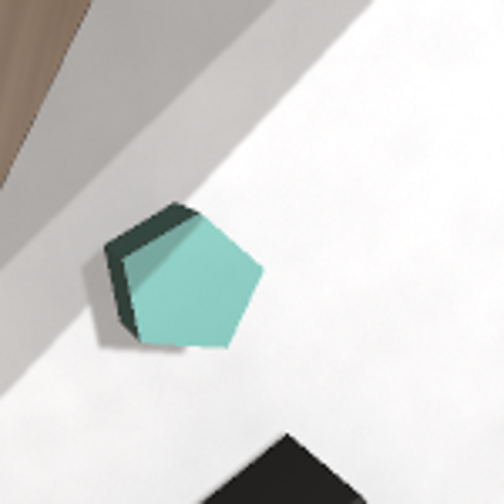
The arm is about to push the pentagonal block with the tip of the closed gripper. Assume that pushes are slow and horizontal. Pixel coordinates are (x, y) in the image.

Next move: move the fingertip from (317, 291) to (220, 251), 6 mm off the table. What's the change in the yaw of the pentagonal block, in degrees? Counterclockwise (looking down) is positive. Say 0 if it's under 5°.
25
